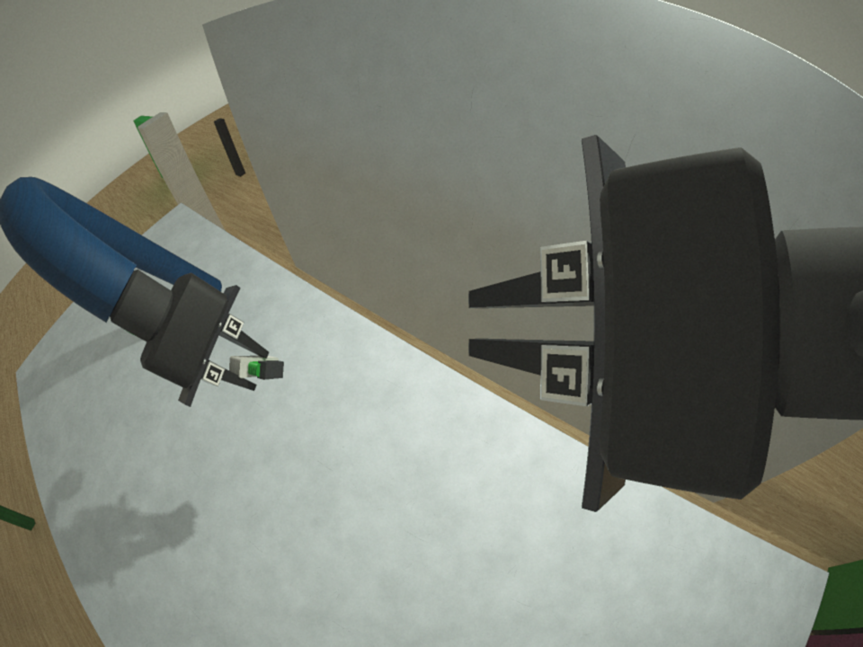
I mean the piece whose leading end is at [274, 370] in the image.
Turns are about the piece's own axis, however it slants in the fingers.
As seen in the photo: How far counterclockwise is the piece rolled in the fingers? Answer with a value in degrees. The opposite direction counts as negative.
23

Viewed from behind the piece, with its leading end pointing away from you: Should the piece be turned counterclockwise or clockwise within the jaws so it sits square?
counterclockwise

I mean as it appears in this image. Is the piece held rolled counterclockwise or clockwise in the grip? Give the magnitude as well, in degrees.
23° counterclockwise

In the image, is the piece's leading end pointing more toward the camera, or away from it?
toward

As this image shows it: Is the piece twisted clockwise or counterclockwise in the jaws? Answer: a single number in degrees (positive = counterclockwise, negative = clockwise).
23
